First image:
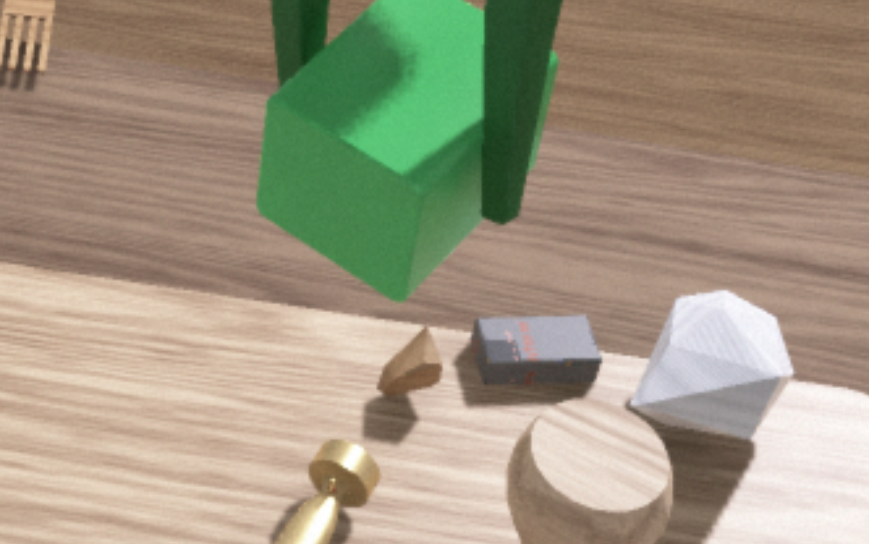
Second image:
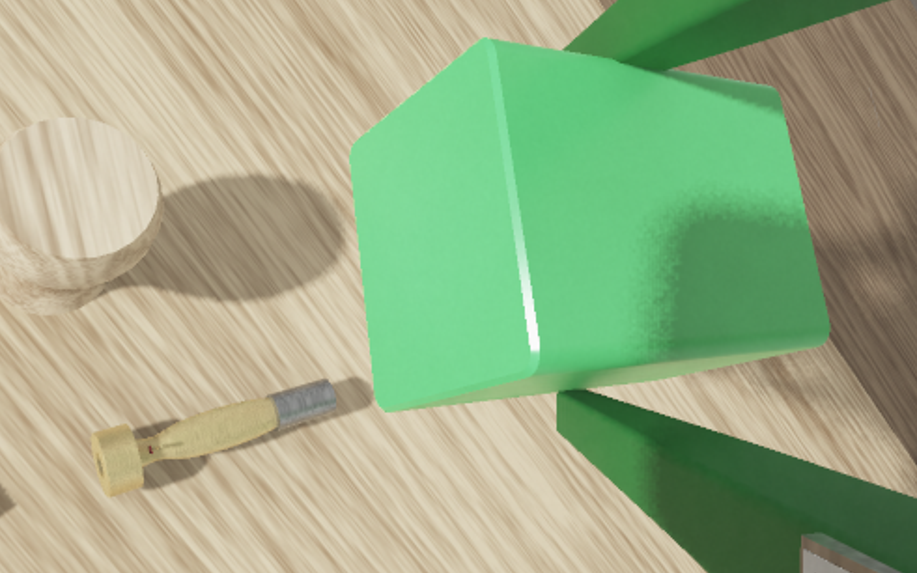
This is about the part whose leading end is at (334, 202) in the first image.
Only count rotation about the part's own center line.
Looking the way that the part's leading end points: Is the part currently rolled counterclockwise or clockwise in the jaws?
Counterclockwise

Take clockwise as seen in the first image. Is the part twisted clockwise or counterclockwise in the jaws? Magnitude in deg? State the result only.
15° clockwise
